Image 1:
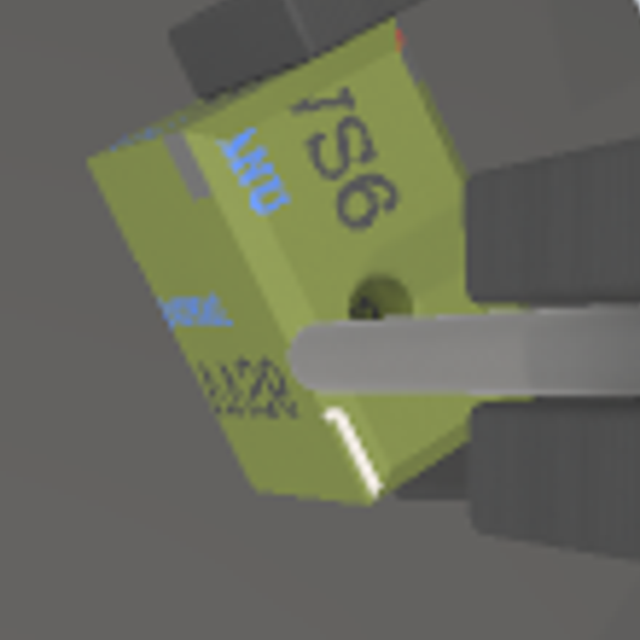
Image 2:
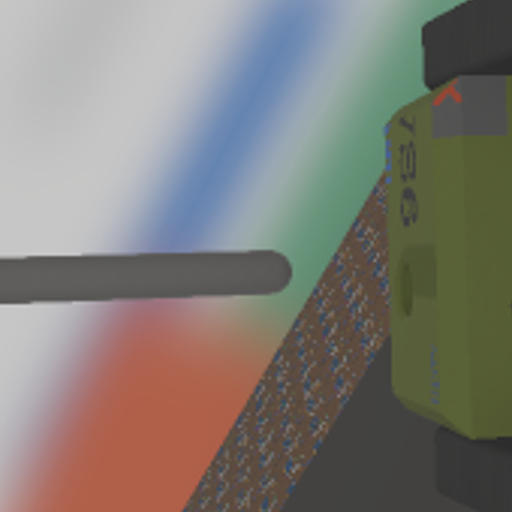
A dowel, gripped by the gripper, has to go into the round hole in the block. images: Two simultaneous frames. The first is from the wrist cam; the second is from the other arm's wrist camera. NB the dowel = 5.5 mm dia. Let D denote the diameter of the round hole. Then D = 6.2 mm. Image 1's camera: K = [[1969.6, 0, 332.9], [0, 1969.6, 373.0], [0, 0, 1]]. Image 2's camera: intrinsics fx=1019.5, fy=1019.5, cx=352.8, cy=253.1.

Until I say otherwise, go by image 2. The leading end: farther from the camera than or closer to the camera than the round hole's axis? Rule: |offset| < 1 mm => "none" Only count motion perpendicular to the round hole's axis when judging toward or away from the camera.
Farther
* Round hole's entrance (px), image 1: (384, 310)
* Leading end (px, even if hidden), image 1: (308, 357)
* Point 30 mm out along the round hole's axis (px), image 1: (574, 298)
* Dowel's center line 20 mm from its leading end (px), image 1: (430, 354)
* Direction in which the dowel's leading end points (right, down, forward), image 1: [-0.44, 0.00, 0.90]
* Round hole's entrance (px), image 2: (403, 289)
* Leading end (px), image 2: (291, 271)
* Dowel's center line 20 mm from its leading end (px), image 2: (126, 276)
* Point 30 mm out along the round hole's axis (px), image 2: (134, 299)
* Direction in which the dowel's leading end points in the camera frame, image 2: [0.97, -0.03, 0.23]
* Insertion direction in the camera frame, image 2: [0.97, -0.03, 0.23]
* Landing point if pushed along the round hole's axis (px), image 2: (374, 268)
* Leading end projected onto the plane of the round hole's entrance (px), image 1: (254, 358)

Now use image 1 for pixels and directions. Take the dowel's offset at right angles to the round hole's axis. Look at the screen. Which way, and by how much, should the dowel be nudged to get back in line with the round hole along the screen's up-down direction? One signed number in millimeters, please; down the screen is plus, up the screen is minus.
-3.6 mm

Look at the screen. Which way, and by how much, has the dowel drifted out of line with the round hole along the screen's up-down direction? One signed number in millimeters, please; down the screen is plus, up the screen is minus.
+3.6 mm
